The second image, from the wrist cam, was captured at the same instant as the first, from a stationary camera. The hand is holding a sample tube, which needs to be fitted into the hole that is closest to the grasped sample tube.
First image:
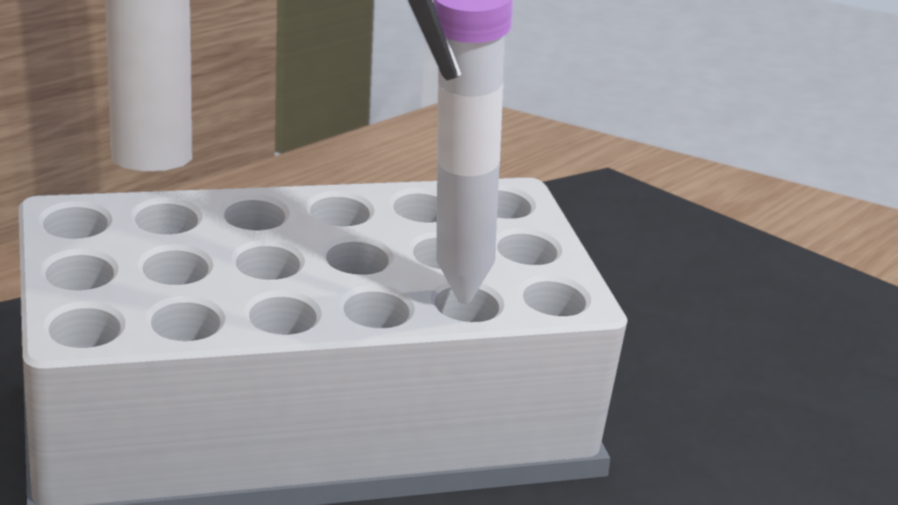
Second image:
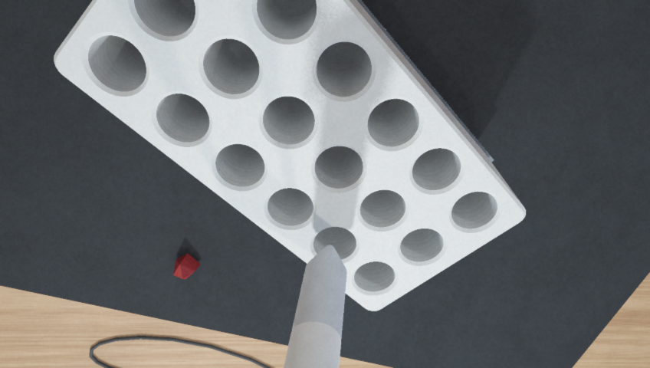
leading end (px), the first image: (464, 299)
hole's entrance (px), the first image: (467, 300)
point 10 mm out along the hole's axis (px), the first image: (470, 278)
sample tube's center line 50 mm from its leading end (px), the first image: (467, 188)
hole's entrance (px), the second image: (334, 246)
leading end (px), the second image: (329, 248)
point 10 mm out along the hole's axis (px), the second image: (335, 258)
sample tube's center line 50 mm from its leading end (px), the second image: (319, 317)
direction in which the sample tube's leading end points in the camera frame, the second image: [0.10, -0.48, 0.87]
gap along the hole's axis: 2.4 mm
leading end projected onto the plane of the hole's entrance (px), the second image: (329, 246)
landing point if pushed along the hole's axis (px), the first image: (463, 304)
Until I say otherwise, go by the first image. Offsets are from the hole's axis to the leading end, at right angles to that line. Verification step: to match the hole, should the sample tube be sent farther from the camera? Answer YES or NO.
YES
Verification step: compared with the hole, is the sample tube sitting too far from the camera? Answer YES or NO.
NO
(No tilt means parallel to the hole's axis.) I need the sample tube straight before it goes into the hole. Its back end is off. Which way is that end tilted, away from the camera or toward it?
Toward the camera.
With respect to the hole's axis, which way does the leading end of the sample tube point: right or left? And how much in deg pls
right, 5°
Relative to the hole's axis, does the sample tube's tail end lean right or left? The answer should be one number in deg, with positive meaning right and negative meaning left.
-5
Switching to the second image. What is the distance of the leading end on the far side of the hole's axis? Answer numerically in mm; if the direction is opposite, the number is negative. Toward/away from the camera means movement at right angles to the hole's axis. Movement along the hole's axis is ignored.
-0.1
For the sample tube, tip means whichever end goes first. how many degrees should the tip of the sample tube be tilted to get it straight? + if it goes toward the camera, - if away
+3°
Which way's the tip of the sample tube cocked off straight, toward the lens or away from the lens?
Away
